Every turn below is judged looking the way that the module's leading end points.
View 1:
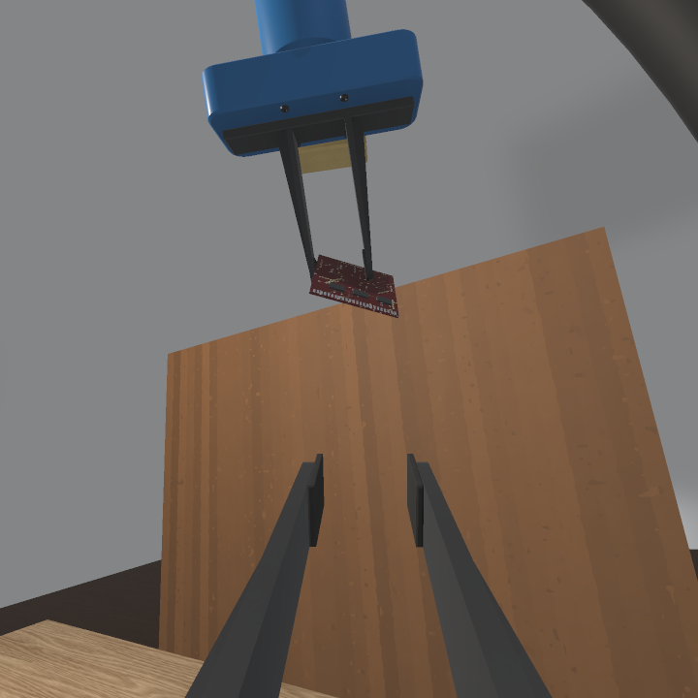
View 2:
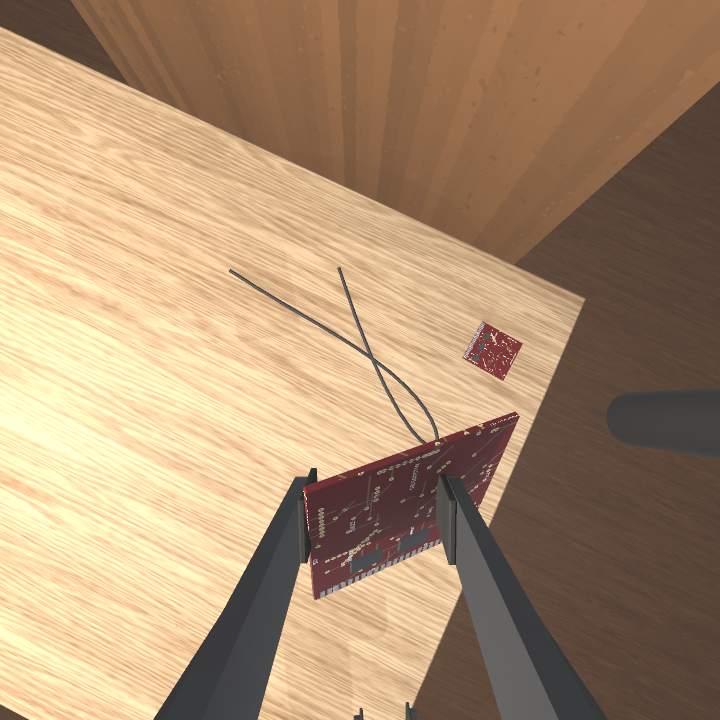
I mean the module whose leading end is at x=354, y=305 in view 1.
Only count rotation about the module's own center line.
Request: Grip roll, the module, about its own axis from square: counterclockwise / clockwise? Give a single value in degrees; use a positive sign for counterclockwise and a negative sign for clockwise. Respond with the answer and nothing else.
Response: 25
